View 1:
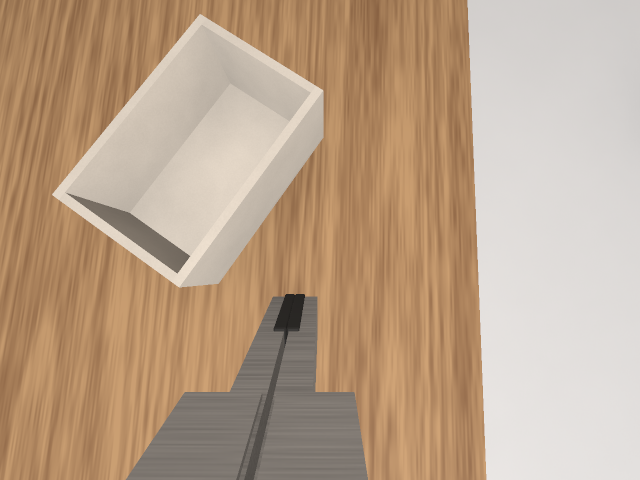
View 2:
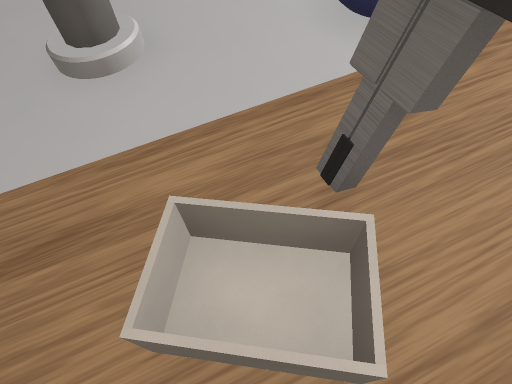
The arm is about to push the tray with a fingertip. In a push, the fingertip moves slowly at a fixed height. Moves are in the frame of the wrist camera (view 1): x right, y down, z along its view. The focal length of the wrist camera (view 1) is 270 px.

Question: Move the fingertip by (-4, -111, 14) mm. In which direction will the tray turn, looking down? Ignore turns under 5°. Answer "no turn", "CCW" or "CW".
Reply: CCW

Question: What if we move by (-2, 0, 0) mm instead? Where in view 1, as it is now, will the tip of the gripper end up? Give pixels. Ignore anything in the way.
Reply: (292, 312)
